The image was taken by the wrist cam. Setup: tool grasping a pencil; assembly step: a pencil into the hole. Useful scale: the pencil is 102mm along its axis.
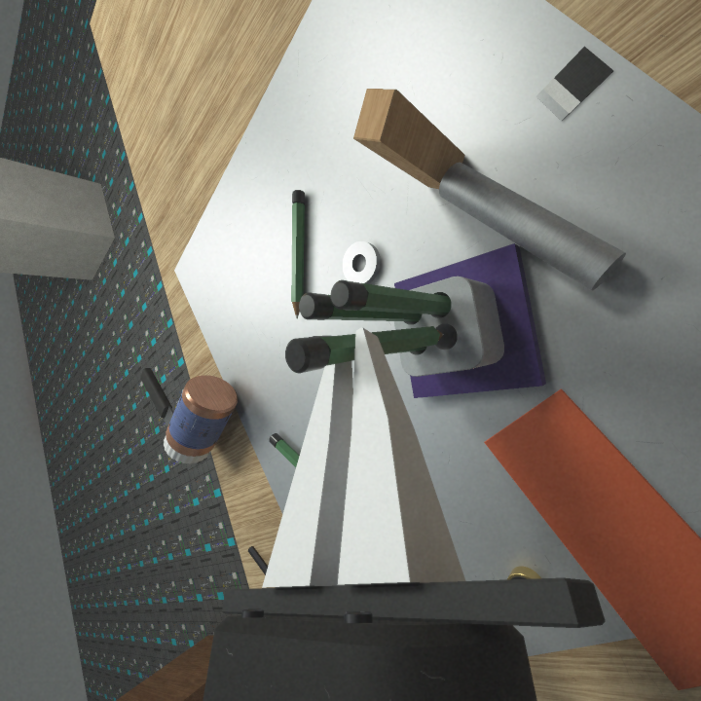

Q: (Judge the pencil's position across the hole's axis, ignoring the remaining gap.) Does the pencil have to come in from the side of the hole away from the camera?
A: Yes
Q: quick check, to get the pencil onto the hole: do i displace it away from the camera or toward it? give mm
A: toward the camera, 1.0 mm
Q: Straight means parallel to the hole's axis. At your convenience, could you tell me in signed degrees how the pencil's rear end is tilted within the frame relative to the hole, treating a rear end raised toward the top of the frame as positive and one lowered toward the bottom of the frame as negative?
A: -3°
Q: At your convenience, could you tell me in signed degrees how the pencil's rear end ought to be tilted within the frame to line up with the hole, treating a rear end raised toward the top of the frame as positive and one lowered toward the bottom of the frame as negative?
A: +3°
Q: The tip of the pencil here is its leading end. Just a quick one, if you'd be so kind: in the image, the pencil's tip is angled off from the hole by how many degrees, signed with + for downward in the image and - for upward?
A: -3°
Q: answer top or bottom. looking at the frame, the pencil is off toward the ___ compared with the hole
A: top
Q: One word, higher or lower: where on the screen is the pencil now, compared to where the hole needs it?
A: higher
